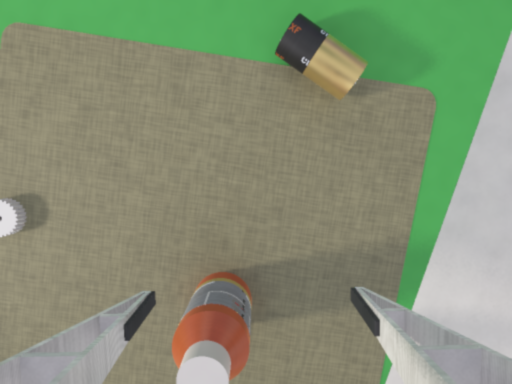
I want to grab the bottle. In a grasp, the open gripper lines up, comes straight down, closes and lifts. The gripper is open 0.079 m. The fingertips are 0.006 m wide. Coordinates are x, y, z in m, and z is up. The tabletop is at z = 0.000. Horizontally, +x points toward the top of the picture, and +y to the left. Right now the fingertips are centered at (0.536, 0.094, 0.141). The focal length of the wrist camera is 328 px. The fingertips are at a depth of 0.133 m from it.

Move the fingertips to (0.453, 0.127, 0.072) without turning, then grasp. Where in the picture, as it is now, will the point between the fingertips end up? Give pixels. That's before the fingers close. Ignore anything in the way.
(202, 377)

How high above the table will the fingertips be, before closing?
0.072 m

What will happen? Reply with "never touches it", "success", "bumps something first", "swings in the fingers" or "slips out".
slips out
